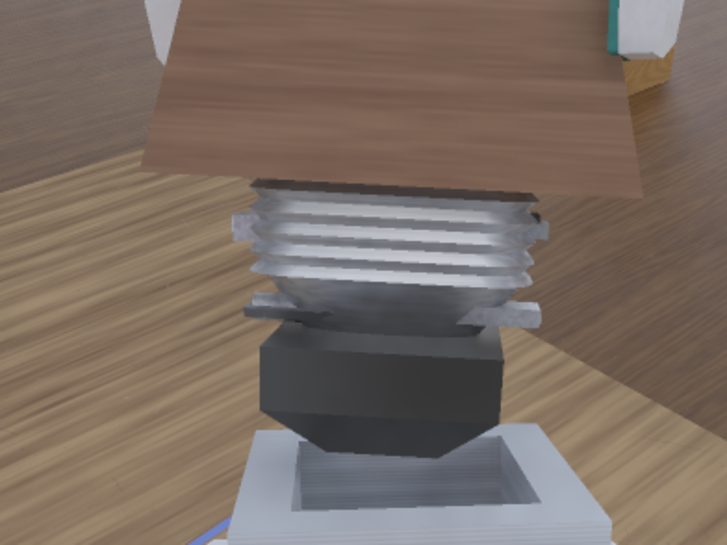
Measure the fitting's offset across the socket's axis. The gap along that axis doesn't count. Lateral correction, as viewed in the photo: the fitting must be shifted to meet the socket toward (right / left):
Right

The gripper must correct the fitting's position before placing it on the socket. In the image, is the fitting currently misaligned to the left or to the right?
To the left

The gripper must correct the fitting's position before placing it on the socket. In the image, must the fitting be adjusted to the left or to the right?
To the right

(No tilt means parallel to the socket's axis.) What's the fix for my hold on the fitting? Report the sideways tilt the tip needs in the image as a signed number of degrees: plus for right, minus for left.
3°
